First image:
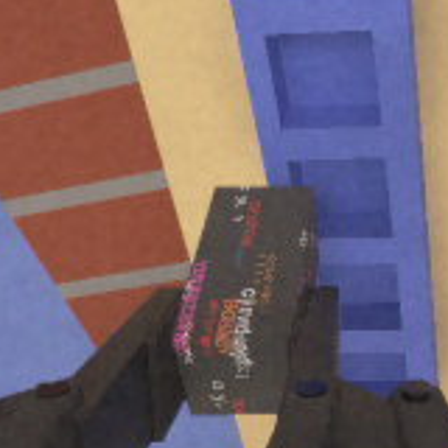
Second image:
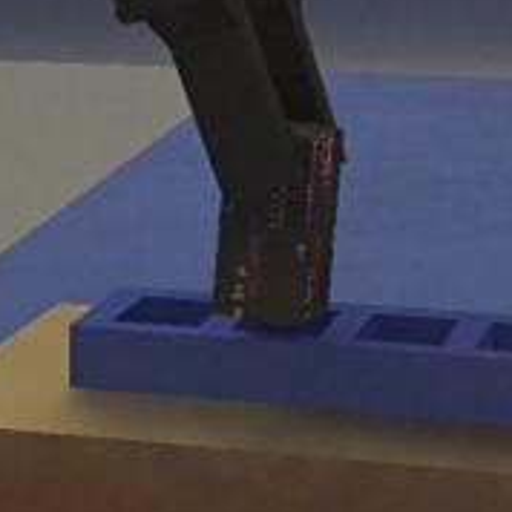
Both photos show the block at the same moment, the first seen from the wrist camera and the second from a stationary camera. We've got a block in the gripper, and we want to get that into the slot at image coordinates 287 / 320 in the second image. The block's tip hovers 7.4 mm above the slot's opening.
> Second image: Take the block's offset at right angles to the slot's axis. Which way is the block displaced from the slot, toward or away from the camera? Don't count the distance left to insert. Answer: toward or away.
toward
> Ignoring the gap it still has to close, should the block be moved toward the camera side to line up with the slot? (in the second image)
No
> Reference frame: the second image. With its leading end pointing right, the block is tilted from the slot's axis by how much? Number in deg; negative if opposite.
-5
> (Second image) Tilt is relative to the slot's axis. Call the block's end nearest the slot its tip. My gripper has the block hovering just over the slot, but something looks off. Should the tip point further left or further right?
Further right.
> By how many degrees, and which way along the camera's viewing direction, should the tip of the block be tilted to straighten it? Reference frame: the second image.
3° away from the camera
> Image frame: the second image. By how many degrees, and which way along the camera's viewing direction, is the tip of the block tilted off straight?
3° toward the camera
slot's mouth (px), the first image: (341, 200)
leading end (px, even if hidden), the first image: (269, 221)
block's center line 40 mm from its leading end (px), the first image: (244, 350)
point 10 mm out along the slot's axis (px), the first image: (336, 224)
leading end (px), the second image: (270, 311)
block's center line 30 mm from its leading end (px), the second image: (280, 195)
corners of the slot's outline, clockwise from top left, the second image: (229, 330), (257, 304), (342, 310), (318, 336)
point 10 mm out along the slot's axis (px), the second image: (287, 283)
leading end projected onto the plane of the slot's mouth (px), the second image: (270, 339)
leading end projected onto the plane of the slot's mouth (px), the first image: (275, 204)
